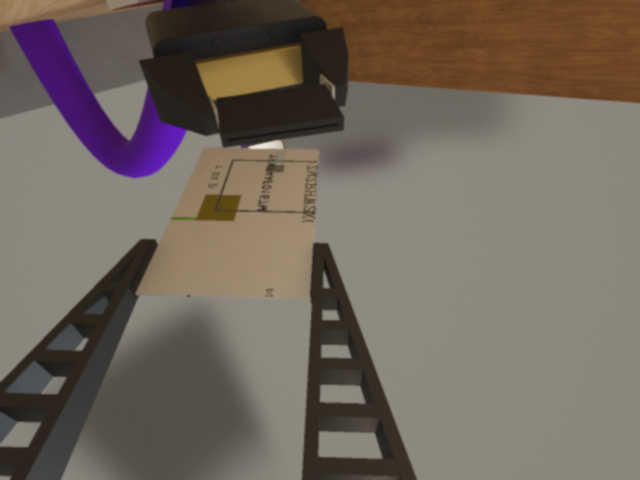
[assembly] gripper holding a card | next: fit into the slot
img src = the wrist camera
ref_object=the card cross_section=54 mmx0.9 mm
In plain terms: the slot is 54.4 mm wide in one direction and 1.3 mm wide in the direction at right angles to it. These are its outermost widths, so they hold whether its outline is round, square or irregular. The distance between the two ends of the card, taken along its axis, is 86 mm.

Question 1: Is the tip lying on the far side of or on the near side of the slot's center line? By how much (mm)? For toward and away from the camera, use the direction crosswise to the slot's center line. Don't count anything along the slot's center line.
far side, 0.7 mm
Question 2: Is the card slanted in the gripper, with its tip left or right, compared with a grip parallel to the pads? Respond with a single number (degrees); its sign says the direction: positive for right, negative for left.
0
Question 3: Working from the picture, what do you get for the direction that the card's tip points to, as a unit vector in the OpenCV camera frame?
[0.03, -0.72, 0.70]
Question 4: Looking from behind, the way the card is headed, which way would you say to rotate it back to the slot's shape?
Counterclockwise.
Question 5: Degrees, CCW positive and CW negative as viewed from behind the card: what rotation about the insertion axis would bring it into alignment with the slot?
2°
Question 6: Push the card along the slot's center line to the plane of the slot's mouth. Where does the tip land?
[259, 140]
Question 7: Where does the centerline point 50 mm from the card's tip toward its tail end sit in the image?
[242, 219]
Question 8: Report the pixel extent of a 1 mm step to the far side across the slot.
1.9
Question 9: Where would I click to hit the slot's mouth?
[284, 132]
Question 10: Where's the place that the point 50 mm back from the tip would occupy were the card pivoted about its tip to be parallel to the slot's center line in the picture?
[277, 217]
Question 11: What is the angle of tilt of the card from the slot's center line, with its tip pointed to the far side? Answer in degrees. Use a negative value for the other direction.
+3
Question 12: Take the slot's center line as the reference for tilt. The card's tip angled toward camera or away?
away
